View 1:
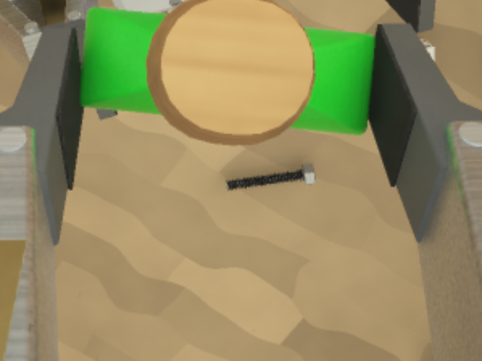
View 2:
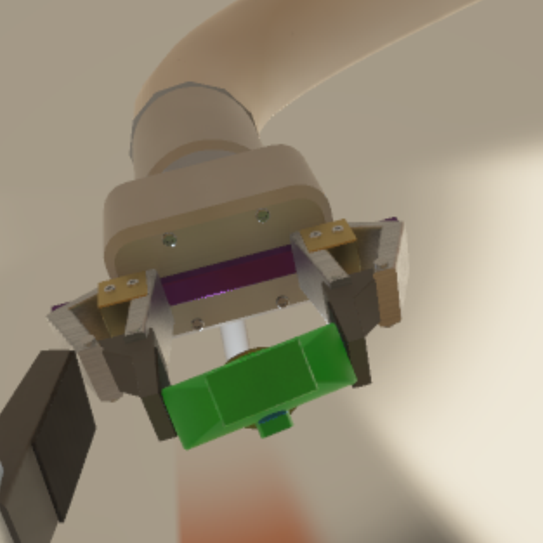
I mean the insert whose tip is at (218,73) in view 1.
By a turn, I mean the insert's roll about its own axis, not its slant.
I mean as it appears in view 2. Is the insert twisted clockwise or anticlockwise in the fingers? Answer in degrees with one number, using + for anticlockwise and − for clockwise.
6.5
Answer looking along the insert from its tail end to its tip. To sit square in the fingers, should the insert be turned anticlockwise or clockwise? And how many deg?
6.5 deg anticlockwise
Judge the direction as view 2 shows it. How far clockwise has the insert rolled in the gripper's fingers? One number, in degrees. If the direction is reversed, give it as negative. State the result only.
-6.5
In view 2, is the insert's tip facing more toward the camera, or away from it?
toward
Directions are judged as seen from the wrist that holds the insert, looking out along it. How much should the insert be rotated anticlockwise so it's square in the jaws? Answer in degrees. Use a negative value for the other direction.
6.5
